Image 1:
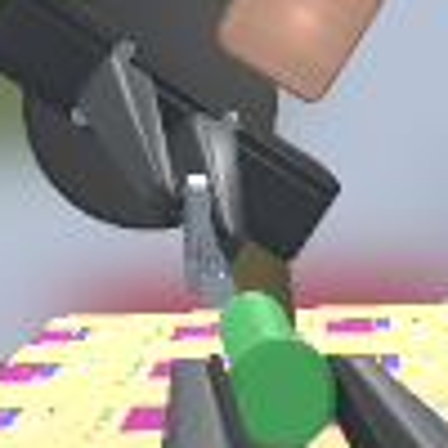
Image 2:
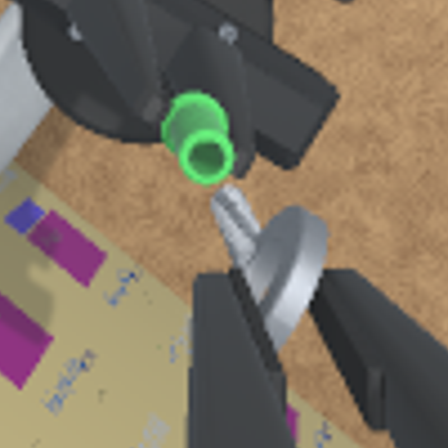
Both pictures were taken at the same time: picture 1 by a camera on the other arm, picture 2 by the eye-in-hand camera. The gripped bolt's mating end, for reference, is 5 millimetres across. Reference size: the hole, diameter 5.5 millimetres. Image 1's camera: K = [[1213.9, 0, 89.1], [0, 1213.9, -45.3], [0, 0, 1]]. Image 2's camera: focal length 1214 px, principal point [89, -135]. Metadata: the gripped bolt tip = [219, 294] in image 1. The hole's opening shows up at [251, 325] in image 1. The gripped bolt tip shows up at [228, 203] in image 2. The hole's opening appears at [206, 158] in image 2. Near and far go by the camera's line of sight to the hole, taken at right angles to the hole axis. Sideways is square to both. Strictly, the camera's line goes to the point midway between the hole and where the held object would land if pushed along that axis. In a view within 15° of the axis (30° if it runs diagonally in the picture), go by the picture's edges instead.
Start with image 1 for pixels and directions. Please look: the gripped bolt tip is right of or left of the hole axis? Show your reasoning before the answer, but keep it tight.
Tip at [219, 294], hole at [251, 325]
Gap along the axis ≈ 17.2 mm
Pushed straight in, it lands at [234, 333]
Its miss has a component of 19.0 px left
Scale that way ≈ 8.26 px/mm
Offset = 19.0 / 8.26 = 2.3 mm
Answer: left
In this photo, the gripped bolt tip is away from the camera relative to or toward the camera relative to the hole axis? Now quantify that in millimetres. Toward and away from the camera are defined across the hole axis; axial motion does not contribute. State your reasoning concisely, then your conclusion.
Image 1: tip at [219, 294], hole at [251, 325]
Image 2: tip at [228, 203], hole at [206, 158]
Let g be the gap along the axis, d the offset away from image 1's camera, and s the offset to the right in image 1
s ≈ -2.3 mm
In image 1 it looks 5.3 mm out along the axis: 0.32 g - 0.95 d - 0.02 s = 5.3
In image 2 it looks 6.6 mm out along the axis: 0.25 g + 0.22 d - 0.94 s = 6.6
Solving: g = 17.4 mm, d = 0.3 mm
Answer: away, 0.3 mm
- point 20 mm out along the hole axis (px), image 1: [232, 281]
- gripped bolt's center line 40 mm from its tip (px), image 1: [194, 225]
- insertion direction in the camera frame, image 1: [0.00, 0.00, -1.00]
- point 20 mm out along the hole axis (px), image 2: [222, 194]
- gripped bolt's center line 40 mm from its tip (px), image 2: [275, 307]
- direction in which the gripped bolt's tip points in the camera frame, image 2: [-0.01, 0.01, 1.00]
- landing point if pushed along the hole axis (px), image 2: [214, 171]
